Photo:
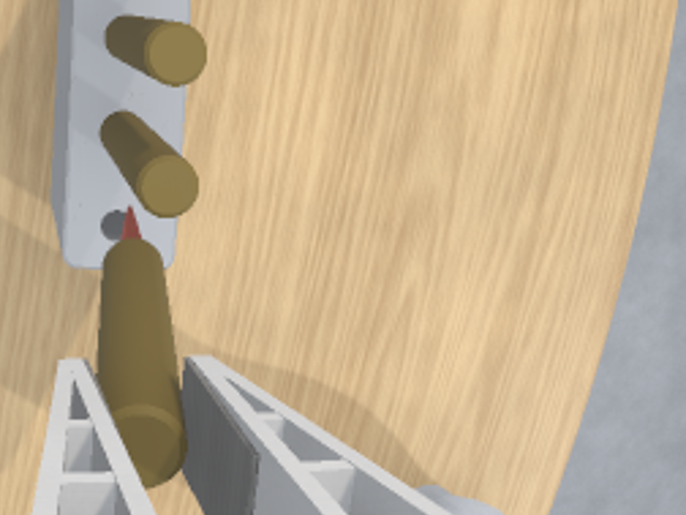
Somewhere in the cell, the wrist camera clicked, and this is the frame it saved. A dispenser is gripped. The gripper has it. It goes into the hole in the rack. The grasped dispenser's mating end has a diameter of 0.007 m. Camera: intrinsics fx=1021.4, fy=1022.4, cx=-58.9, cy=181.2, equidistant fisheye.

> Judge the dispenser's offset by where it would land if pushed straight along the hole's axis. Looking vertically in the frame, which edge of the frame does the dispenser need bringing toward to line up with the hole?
The bottom edge
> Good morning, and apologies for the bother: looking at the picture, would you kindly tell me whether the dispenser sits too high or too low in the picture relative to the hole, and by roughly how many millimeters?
Too high, by 10 mm
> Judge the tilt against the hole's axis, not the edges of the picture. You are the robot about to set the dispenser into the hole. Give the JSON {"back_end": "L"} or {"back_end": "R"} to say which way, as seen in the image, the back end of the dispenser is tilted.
{"back_end": "L"}
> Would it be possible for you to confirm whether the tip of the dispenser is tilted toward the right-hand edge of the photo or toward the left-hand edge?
It is tilted toward the right-hand edge.
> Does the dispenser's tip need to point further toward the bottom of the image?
Yes
